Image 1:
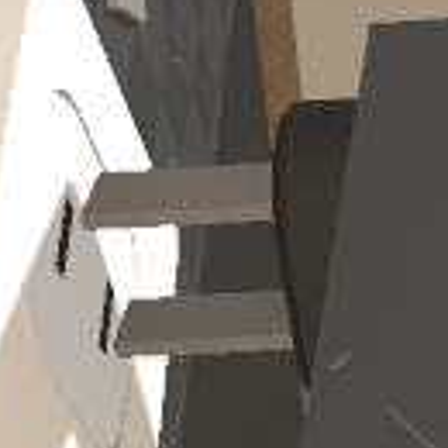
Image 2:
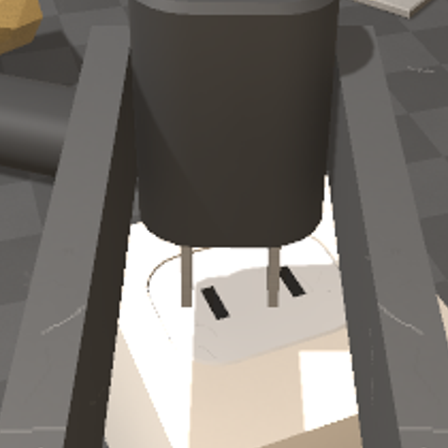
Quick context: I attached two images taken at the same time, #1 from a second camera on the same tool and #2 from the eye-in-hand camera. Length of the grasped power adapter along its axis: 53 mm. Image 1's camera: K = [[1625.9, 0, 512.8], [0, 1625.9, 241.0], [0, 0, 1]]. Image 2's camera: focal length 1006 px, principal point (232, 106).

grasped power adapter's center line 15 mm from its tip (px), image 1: (286, 256)
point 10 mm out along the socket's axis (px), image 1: (202, 272)
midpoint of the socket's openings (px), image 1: (86, 278)
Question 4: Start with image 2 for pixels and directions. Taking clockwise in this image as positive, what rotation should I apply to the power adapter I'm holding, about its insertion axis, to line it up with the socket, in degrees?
-23°
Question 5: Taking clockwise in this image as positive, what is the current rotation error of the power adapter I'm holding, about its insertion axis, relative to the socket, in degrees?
+23°
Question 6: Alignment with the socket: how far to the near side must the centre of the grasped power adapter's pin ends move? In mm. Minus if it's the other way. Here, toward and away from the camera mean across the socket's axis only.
-3.7
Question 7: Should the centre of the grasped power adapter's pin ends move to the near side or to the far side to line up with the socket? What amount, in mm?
far side, 3.7 mm
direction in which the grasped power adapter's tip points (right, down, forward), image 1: [-1.00, 0.06, 0.04]
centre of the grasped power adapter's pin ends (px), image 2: (229, 293)
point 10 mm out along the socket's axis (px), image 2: (254, 243)
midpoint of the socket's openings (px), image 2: (253, 291)
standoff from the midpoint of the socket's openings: 3.1 mm
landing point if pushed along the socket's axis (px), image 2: (229, 308)
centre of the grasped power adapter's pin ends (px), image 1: (105, 266)
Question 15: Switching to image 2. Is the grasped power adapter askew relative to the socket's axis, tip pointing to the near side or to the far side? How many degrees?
0°
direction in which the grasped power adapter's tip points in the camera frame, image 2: [-0.01, 0.83, 0.56]
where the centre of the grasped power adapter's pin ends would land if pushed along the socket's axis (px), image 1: (67, 268)
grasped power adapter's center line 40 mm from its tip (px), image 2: (232, 66)
